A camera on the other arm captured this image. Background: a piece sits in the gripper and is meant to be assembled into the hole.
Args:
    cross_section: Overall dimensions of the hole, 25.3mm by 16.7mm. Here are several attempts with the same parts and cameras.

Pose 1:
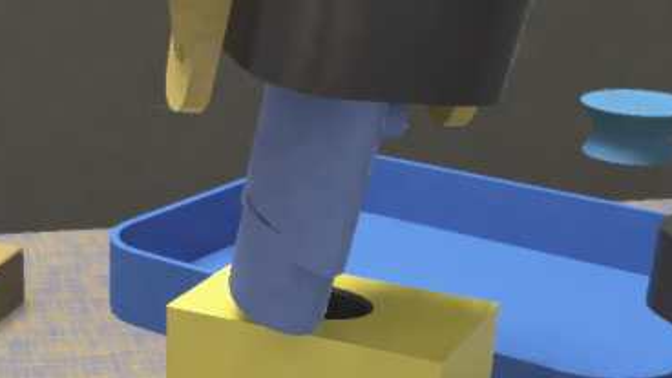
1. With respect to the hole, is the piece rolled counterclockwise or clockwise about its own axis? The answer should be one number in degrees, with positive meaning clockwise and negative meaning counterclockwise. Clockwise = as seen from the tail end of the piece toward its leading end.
42
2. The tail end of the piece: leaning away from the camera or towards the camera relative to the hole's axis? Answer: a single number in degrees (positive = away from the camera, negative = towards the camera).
-5
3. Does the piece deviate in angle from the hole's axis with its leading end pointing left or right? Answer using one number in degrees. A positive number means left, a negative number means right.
10
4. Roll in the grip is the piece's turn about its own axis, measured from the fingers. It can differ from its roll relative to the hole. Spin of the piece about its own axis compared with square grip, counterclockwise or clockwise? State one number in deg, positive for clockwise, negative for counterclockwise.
0
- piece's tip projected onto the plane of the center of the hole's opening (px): (273, 314)

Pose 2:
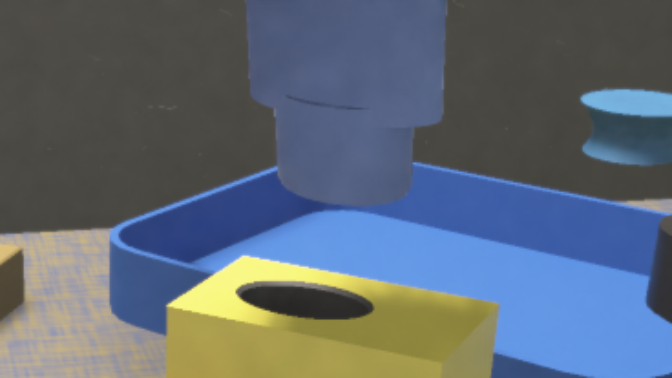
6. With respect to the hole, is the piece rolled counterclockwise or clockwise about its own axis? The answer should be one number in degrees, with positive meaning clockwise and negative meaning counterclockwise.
5
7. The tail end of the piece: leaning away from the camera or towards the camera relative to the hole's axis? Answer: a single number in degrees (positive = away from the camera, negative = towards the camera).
-10
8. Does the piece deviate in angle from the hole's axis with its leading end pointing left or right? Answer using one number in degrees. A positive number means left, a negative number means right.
-4
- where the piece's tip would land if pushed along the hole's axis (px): (334, 309)

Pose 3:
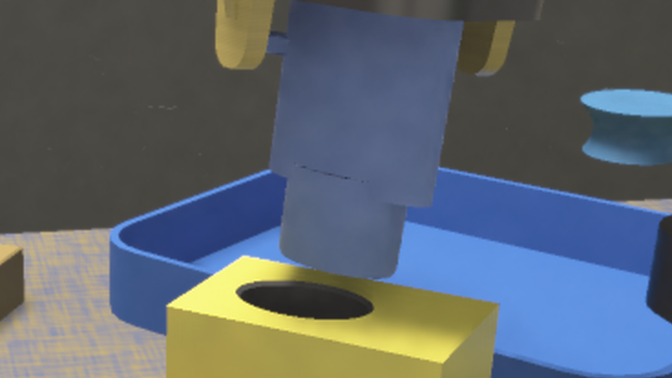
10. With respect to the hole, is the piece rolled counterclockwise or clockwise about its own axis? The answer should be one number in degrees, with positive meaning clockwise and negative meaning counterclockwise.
13
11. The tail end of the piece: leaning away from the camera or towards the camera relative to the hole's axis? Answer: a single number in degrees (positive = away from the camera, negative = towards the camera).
5
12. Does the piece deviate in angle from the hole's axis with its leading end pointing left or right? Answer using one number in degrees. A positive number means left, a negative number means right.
5
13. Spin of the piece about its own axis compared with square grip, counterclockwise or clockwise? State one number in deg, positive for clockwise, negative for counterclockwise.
-19
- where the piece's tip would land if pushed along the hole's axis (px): (334, 286)

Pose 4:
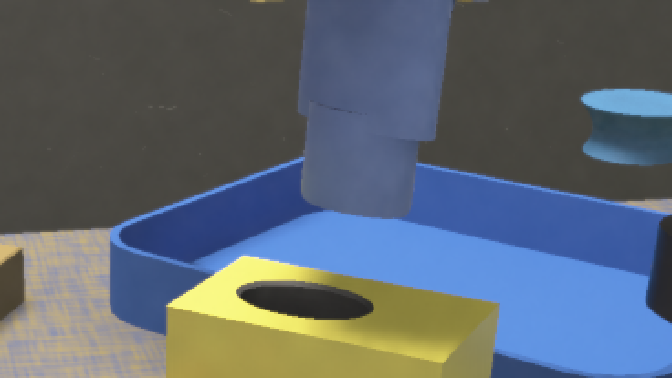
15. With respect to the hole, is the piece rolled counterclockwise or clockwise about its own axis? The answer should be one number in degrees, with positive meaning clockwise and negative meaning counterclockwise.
31
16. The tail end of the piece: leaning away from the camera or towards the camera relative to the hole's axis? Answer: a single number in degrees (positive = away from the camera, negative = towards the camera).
6
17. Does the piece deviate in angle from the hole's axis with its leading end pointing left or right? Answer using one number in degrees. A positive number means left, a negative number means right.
2
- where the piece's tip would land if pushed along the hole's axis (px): (347, 294)

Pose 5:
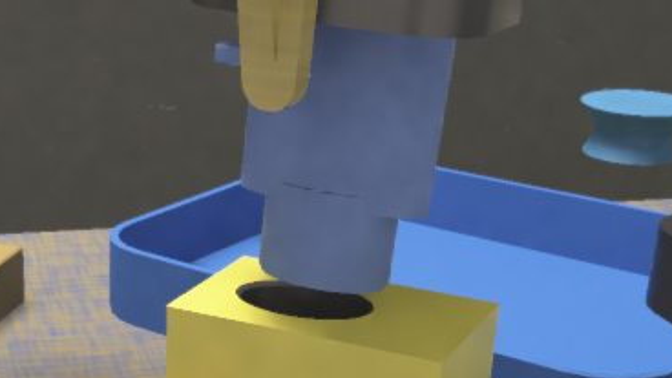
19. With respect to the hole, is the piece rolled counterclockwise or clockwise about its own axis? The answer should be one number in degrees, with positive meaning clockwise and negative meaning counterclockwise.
-3
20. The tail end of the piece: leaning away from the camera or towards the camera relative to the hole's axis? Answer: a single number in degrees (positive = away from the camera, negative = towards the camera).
3
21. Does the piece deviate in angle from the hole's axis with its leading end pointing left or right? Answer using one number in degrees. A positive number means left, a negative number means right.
3
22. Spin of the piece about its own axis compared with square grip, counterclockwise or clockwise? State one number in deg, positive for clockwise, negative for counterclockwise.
-9
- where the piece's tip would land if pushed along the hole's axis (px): (320, 301)

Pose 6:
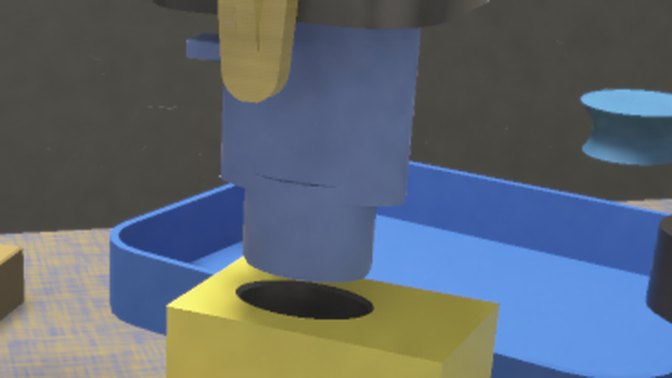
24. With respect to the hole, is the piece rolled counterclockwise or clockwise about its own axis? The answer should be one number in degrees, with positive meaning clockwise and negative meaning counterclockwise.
0
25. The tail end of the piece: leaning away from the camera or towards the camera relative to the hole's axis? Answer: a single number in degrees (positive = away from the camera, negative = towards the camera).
0
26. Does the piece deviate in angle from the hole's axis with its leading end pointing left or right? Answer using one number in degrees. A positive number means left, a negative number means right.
0
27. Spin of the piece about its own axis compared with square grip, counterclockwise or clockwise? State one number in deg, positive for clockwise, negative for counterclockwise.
0
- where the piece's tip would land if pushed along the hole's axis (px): (303, 299)

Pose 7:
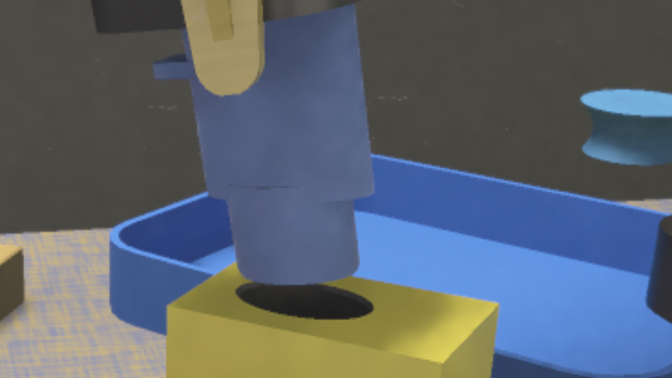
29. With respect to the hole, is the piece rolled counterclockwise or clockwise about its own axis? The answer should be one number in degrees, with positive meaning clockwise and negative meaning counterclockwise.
11
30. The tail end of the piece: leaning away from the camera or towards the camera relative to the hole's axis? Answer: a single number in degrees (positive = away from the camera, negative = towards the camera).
3
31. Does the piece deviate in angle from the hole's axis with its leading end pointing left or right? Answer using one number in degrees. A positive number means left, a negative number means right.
-10
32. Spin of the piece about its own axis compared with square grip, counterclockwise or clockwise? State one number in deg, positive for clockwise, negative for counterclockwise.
26
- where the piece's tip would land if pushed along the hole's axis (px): (296, 306)

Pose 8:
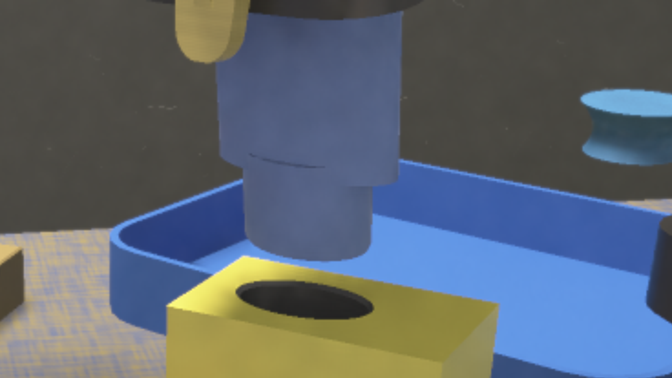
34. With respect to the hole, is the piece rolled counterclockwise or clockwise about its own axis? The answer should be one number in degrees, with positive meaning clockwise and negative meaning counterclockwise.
7
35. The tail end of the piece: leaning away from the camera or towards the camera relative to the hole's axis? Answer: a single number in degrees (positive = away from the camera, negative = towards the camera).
-5
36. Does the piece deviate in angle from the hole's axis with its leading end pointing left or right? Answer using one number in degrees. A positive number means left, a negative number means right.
-4
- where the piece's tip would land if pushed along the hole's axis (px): (303, 299)
